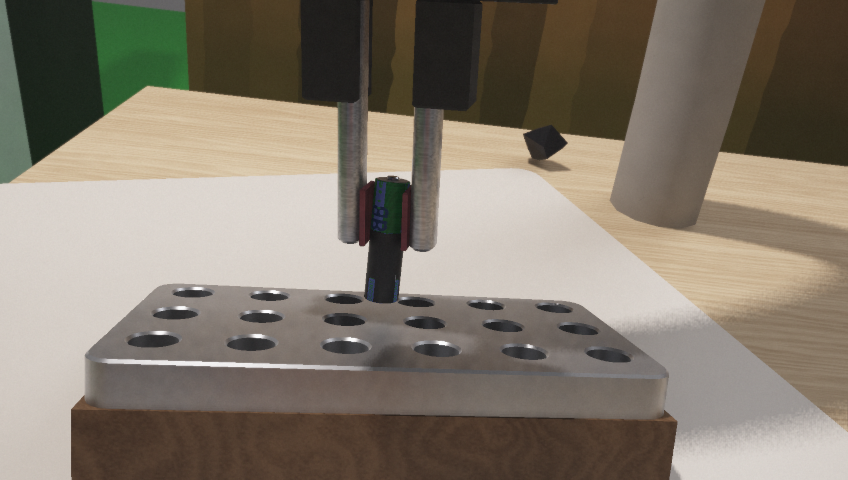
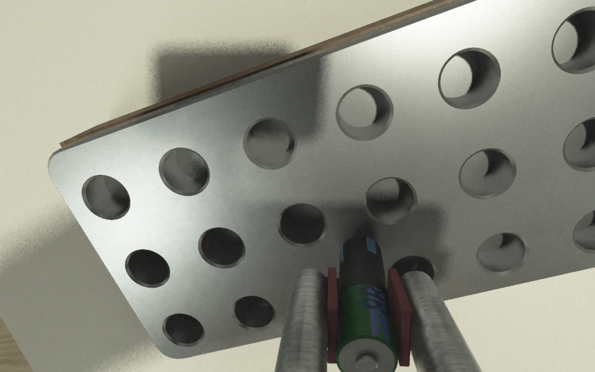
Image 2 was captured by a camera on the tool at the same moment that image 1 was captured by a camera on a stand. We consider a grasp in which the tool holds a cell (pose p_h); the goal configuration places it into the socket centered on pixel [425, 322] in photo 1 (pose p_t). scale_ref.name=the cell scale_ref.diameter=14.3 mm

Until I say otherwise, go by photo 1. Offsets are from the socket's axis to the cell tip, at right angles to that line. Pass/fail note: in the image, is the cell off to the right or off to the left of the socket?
Off to the left
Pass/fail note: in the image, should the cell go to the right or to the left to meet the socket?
To the right
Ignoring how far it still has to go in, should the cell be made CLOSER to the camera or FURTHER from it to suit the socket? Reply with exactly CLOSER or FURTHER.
CLOSER
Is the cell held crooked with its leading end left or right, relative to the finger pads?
left
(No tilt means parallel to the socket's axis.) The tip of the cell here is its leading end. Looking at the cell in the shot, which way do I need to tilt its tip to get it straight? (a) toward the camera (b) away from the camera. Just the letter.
a
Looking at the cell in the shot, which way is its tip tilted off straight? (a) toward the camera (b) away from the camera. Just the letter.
b
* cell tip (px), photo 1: (381, 298)
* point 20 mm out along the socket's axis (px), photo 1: (429, 273)
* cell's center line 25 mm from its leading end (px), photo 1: (386, 240)
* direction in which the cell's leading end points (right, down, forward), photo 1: [-0.11, 0.97, 0.23]
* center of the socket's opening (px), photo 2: (302, 226)
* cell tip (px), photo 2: (360, 254)
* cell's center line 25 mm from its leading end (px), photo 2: (363, 296)
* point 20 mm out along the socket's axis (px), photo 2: (298, 257)
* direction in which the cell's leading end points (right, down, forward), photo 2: [0.12, -0.34, 0.93]
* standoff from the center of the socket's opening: 5.6 mm
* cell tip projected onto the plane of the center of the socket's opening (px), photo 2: (359, 245)
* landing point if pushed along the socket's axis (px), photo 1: (380, 311)
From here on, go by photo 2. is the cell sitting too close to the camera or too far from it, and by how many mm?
too far from the camera, 7.9 mm
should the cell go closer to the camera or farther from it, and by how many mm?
closer to the camera, 7.9 mm
